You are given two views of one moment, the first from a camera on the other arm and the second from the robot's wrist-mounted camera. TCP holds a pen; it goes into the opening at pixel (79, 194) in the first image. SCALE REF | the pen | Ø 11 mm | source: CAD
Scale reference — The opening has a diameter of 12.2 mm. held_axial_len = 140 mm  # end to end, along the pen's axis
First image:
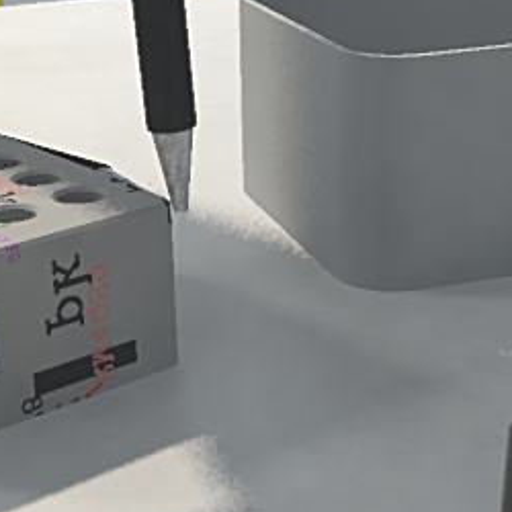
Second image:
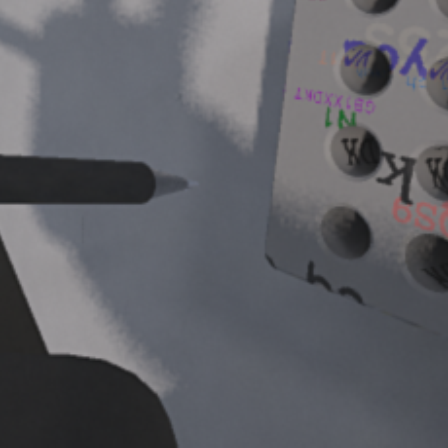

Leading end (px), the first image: (183, 236)
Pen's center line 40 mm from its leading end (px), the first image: (164, 58)
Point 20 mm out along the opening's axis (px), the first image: (73, 114)
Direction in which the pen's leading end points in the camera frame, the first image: [0.10, 0.88, 0.46]
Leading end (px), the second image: (197, 184)
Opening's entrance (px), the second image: (343, 233)
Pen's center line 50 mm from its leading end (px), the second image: (74, 181)
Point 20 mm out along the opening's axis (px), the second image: (298, 240)
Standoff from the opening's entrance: 0 mm
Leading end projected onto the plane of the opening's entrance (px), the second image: (197, 184)
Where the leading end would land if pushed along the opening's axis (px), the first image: (183, 237)
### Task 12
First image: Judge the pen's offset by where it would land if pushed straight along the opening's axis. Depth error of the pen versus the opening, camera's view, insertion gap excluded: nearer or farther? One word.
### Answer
nearer
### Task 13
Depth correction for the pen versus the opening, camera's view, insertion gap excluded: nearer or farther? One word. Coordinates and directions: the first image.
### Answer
farther
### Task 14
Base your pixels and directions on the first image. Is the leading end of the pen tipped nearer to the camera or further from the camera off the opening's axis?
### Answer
Further
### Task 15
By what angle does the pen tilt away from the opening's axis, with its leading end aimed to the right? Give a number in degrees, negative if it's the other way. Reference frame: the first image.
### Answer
+3
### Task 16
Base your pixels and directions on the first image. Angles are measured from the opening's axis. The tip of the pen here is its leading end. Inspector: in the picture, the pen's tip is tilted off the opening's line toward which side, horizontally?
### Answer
Right
